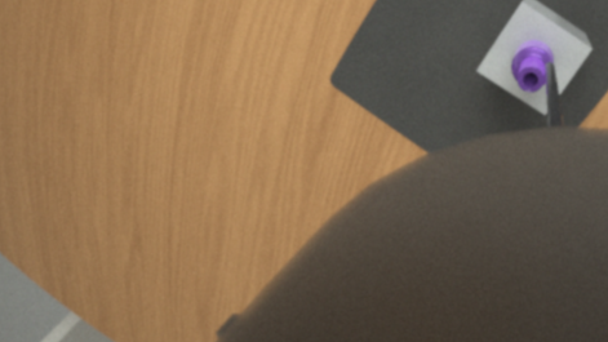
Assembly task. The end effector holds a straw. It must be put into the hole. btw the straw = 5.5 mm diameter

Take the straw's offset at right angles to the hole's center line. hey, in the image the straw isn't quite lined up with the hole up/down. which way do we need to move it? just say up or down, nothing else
down
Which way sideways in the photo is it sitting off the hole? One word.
right
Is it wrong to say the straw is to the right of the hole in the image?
No
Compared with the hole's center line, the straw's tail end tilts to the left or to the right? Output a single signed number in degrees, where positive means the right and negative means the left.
1
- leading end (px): (549, 67)
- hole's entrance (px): (530, 79)
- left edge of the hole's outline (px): (522, 79)
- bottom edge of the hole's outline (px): (530, 87)
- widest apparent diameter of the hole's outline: 15 px
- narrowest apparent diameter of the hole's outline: 15 px
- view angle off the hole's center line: 13°
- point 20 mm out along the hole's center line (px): (529, 88)
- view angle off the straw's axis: 12°
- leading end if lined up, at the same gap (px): (529, 86)
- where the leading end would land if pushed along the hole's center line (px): (549, 61)
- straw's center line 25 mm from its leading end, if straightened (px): (549, 77)
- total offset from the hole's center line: 15.4 mm
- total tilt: 1°
